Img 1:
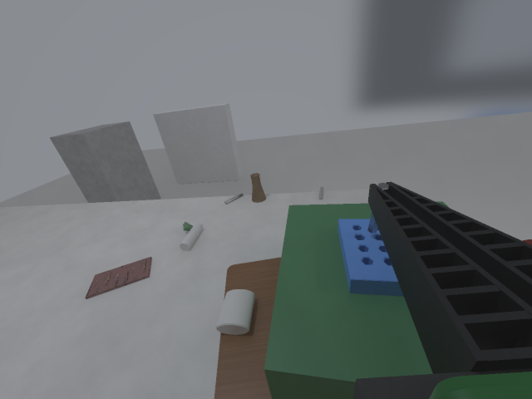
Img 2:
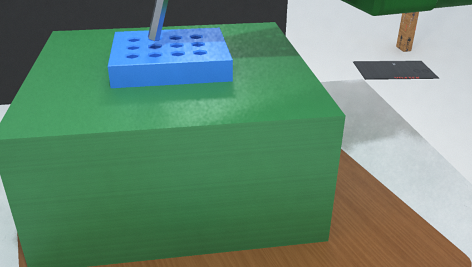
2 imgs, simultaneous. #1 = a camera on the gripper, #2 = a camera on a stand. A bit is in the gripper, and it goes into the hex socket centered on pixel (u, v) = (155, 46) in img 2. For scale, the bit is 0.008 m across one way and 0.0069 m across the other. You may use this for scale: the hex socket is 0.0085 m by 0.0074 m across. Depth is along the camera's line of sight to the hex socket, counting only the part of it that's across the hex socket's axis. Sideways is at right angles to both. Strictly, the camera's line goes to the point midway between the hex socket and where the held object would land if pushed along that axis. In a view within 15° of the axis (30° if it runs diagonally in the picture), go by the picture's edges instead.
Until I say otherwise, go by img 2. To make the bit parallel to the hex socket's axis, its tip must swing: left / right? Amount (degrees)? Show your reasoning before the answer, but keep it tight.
Tip at (153, 39)
20 mm back along its center line: (159, 9)
If it were straight, that would be at (150, 8)
The difference has a component of 9.1 px right
At about 1.62 px/mm, that's 9.1 / 1.62 = 5.6 mm
Its tail end leans asin(5.6 / 20) = 16° that way, so its tip points left
Answer: 16 deg right
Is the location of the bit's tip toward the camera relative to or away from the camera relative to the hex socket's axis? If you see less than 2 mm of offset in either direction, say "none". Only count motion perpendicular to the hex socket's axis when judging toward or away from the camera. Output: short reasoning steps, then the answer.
Img 2: tip at (153, 39), hex socket at (155, 46)
Img 1: tip at (372, 230), hex socket at (379, 237)
Let g be the gap along the axis, d the offset away from img 2's camera, and s the offset to the right in img 2
s ≈ -0.7 mm
In img 2 it looks 4.4 mm out along the axis: 0.94 g + 0.33 d = 4.4
In img 1 it looks -6.1 mm across the axis (right is positive): 0.94 d + 0.35 s = -6.1
Solving: g = 6.9 mm, d = -6.2 mm
Answer: toward
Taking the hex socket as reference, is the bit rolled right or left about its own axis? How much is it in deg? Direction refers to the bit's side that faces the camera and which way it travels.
10 deg right
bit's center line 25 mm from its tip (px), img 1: (377, 210)
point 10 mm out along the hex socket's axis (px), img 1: (380, 227)
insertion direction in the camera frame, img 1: [0.13, 0.87, 0.47]
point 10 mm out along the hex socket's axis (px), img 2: (153, 31)
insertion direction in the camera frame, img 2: [-0.01, 0.87, 0.50]
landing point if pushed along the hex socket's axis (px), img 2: (154, 49)
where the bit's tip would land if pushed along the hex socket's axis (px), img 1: (371, 236)
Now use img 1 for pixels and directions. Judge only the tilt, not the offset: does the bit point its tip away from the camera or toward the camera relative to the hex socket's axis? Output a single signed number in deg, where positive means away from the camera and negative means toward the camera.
16
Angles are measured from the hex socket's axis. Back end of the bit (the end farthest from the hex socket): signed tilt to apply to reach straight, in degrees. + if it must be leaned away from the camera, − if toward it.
16°
